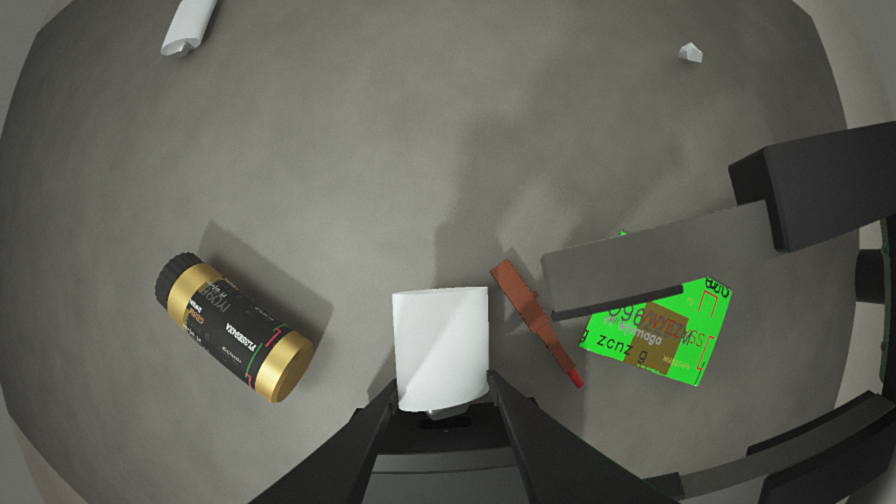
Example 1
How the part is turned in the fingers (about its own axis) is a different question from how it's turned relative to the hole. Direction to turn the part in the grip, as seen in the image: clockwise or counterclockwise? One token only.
clockwise

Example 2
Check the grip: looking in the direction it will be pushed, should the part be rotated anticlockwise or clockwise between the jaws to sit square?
It should be rotated clockwise between the jaws.

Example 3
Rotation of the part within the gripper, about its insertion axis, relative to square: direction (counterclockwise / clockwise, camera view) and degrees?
counterclockwise, 30°

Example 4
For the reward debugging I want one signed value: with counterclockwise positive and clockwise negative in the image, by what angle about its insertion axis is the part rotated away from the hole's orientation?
29°

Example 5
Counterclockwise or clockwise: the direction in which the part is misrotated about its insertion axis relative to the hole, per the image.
counterclockwise

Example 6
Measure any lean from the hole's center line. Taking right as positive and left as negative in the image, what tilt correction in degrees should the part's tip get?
3°

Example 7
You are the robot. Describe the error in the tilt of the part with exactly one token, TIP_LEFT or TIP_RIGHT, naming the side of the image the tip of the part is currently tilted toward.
TIP_LEFT

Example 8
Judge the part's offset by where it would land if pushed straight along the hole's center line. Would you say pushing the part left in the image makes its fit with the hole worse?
No

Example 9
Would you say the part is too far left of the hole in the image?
No
